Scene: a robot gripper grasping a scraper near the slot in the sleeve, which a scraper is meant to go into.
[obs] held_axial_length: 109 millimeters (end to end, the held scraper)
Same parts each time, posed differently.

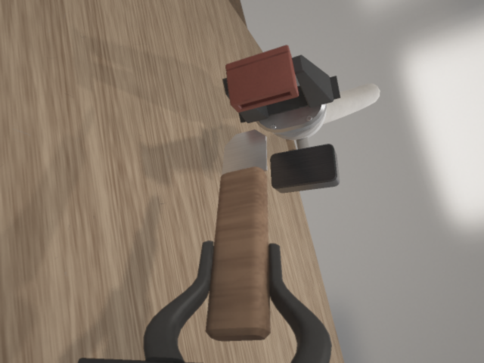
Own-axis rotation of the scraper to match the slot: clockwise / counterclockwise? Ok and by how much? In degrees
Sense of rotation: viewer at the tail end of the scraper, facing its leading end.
clockwise, 1°
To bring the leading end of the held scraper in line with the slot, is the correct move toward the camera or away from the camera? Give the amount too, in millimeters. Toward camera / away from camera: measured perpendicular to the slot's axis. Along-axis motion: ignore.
toward, 8 mm
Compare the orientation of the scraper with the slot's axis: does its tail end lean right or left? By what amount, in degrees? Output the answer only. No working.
left, 6°
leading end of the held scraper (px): (245, 132)
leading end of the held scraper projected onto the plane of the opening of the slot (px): (242, 110)

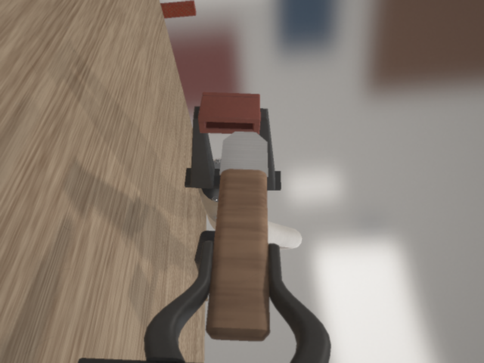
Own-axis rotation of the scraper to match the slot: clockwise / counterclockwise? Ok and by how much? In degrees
0°
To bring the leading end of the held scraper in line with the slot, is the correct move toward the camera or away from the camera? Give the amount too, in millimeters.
away, 3 mm
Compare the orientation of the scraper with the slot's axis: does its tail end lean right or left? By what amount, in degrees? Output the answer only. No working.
0°
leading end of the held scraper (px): (245, 132)
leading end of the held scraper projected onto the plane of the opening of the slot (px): (245, 123)

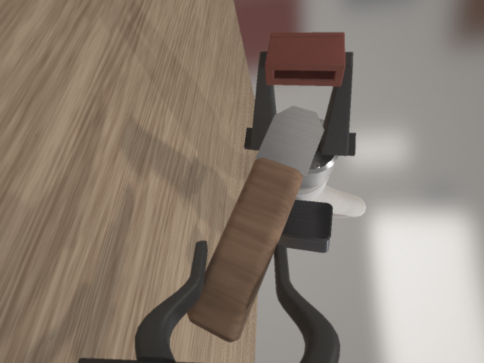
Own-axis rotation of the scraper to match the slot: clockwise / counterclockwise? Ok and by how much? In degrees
counterclockwise, 1°
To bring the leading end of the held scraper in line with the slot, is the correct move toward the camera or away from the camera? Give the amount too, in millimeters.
toward, 10 mm
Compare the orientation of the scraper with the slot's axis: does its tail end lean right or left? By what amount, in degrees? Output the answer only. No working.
left, 16°
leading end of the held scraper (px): (304, 109)
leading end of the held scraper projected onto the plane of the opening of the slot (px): (306, 90)

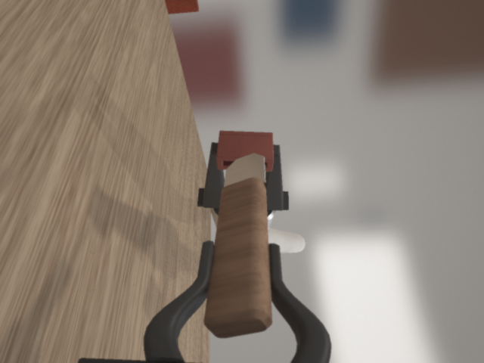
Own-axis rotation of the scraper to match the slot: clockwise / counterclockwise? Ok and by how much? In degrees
clockwise, 26°
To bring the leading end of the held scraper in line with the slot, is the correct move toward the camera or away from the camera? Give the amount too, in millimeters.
away, 10 mm
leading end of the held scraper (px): (245, 156)
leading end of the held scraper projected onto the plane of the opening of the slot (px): (245, 154)

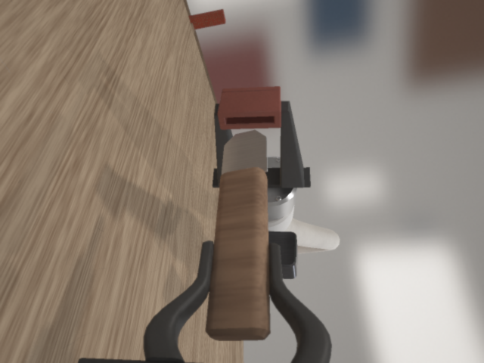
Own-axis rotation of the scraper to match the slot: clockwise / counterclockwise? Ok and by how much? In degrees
clockwise, 13°
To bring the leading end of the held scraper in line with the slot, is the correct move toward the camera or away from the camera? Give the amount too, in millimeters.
toward, 2 mm
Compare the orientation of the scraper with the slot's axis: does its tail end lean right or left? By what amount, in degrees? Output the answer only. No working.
right, 2°
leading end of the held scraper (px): (245, 132)
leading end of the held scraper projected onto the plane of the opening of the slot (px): (246, 123)
